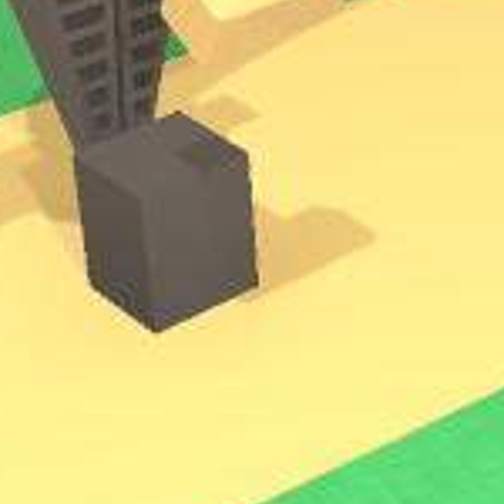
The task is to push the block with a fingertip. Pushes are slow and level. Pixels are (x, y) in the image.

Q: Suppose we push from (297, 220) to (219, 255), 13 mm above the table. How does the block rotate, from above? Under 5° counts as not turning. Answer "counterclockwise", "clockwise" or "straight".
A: clockwise
